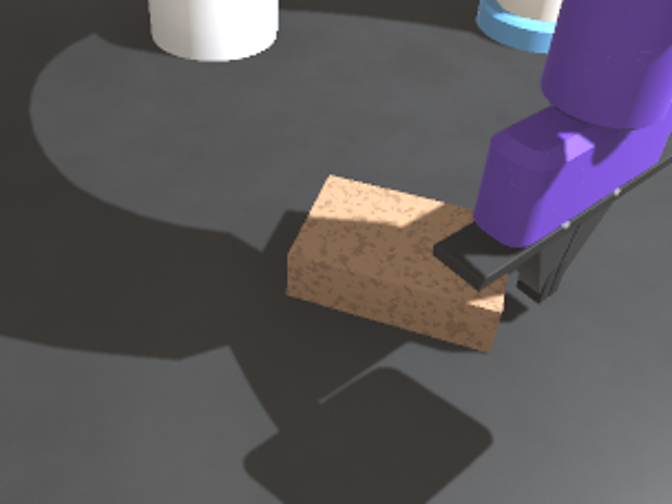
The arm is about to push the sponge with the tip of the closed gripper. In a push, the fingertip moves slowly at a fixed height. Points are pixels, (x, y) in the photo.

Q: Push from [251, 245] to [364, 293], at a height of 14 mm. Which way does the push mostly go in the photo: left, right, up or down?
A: right

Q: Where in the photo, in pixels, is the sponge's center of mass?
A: [403, 256]

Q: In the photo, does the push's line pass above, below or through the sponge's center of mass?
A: Below it

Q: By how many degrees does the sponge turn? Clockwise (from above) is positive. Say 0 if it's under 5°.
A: -27
